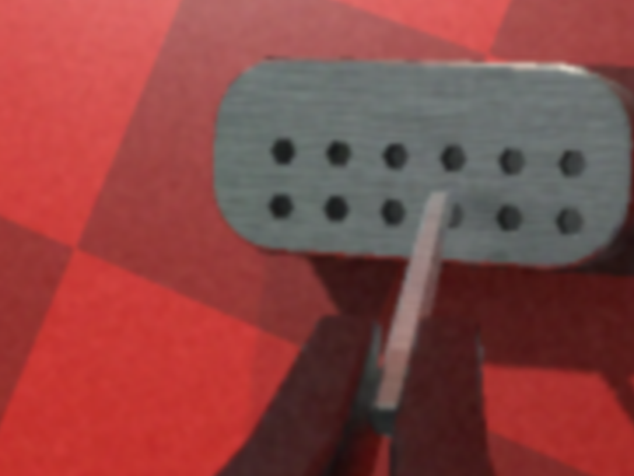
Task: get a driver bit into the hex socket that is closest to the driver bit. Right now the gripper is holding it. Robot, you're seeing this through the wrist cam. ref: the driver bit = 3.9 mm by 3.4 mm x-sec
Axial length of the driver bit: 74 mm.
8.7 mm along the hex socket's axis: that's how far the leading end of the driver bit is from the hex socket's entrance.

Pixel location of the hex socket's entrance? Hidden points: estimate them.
[450, 215]
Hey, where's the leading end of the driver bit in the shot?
[439, 203]
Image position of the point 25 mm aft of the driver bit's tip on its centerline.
[426, 258]
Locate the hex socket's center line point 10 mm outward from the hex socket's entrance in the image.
[430, 216]
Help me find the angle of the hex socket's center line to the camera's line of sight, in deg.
17
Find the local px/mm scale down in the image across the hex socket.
6.7
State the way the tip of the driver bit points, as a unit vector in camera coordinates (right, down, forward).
[0.02, -0.29, 0.96]
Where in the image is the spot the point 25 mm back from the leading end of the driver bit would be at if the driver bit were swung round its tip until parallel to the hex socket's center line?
[381, 204]
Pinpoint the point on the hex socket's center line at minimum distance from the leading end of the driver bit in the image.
[433, 216]
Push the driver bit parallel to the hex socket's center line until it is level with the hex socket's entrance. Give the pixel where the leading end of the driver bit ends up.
[457, 202]
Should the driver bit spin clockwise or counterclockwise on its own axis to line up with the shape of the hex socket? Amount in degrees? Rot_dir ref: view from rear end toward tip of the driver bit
Can't tell exactly from this view: somewhere between 21° clockwise and 12° counterclockwise. A closer look or another angle would help.
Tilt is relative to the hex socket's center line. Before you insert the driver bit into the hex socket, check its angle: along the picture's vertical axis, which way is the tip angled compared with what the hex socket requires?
Up
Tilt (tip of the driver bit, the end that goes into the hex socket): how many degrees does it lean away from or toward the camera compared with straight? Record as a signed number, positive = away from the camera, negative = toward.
13°
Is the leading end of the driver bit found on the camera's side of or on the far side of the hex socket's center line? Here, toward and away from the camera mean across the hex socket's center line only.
camera's side
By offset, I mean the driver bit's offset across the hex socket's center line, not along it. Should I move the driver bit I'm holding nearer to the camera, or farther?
I should move it farther.
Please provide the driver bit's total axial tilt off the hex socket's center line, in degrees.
21
